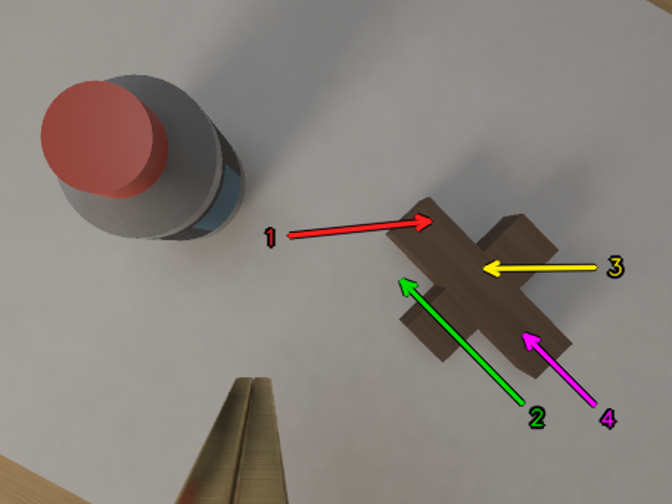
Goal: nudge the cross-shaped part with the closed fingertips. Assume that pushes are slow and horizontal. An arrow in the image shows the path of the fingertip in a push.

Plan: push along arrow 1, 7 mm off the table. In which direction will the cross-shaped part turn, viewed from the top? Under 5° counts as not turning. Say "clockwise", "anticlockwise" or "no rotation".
clockwise
